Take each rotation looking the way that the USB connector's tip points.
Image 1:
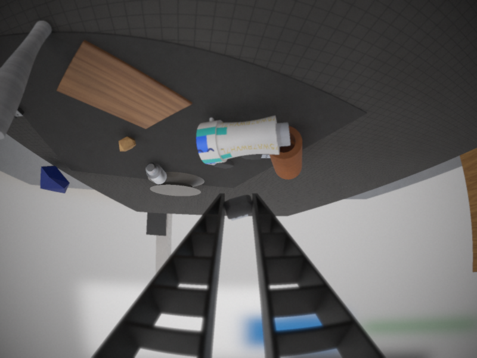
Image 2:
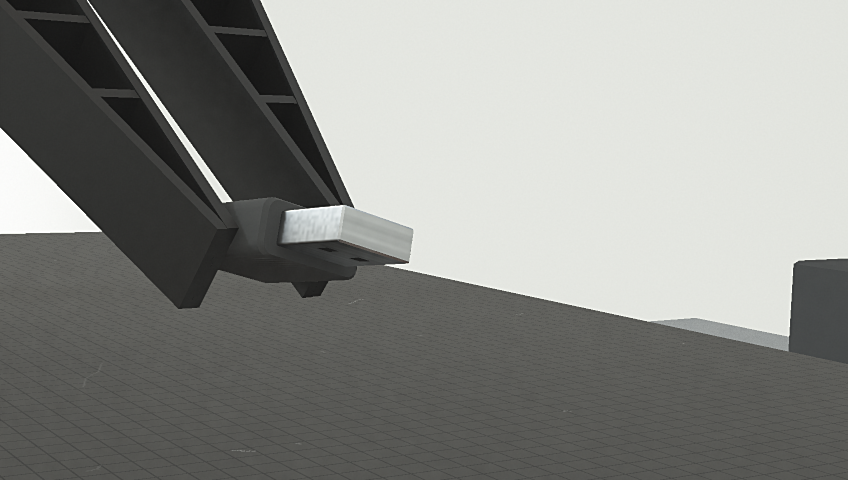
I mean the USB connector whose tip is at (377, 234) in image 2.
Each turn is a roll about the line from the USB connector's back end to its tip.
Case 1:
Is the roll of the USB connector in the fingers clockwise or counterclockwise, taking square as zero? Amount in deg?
counterclockwise, 16°
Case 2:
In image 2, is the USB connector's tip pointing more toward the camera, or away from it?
toward
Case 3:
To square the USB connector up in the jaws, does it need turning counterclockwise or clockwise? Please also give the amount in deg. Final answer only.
clockwise, 16°
